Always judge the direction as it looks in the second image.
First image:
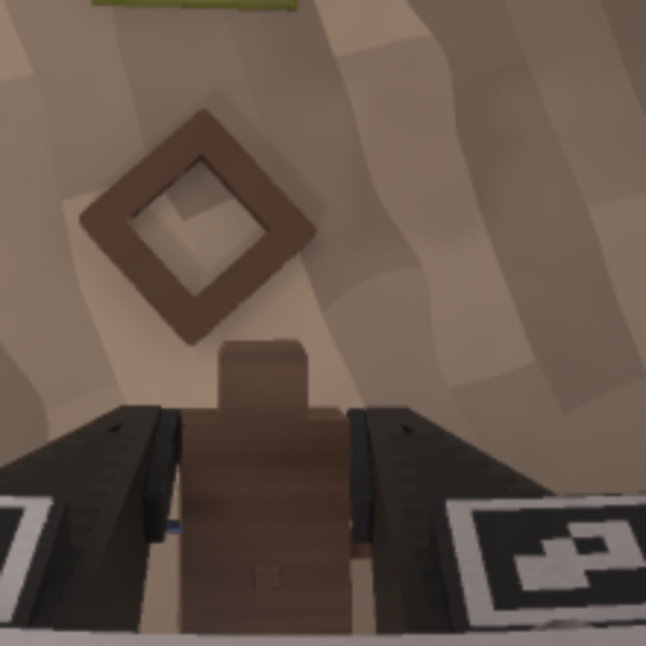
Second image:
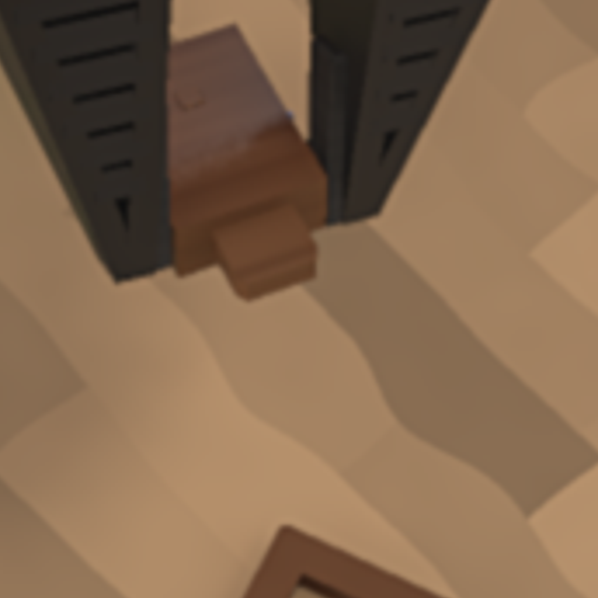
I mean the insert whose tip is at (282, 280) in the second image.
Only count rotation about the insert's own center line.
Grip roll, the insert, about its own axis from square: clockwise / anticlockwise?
anticlockwise
